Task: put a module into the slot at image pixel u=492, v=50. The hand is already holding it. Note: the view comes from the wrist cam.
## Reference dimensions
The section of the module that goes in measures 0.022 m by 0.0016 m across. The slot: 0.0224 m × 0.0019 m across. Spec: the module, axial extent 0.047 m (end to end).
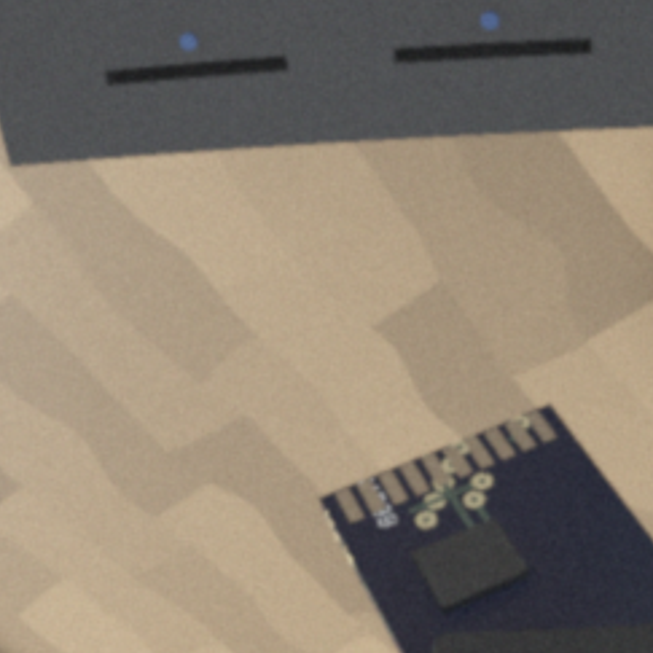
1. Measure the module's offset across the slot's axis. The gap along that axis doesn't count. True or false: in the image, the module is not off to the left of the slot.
False
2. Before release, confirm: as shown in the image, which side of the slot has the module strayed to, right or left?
Left
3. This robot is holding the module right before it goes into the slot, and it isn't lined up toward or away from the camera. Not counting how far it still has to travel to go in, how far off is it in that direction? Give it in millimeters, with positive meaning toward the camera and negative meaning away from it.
-16 mm
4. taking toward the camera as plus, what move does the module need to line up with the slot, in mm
+16 mm
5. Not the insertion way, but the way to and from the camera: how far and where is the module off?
16 mm too far from the camera
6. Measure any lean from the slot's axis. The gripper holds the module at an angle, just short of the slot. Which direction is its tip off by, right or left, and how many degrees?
Left, 28 degrees
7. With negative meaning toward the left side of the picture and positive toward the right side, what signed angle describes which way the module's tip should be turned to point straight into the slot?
+28°
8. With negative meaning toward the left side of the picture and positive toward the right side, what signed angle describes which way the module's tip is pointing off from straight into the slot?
-28°
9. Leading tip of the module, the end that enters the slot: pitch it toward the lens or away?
Away
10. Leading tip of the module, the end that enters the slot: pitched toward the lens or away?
Toward the lens
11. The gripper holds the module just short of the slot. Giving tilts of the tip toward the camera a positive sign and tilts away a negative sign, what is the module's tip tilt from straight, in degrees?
+2°
